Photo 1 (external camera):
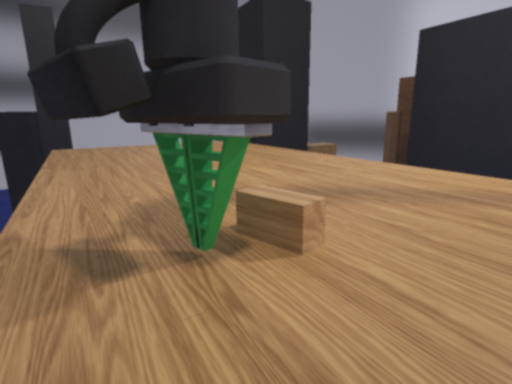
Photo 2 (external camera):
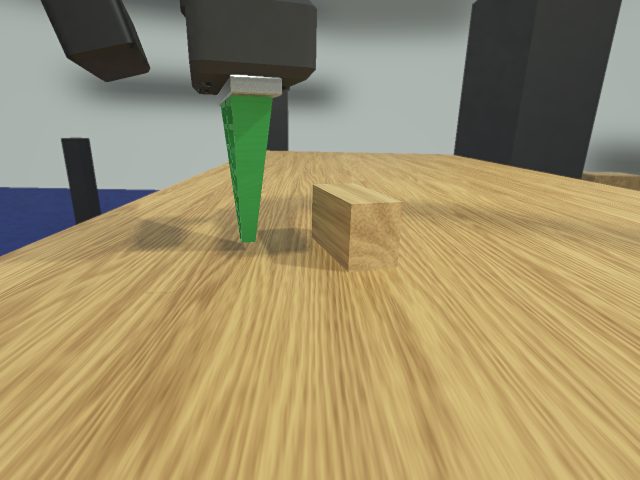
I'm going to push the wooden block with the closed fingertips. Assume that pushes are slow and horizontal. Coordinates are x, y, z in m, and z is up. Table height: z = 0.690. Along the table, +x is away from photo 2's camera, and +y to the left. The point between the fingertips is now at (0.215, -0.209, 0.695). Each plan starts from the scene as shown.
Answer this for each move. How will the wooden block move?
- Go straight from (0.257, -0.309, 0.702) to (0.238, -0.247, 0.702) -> It slides, and turns counterclockwise by about 40° (seen from above).
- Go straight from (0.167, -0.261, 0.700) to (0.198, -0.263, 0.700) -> It slides along with almost no turn.
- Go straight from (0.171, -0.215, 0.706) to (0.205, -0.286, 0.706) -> It slides, and turns counterclockwise by about 55° (seen from above).
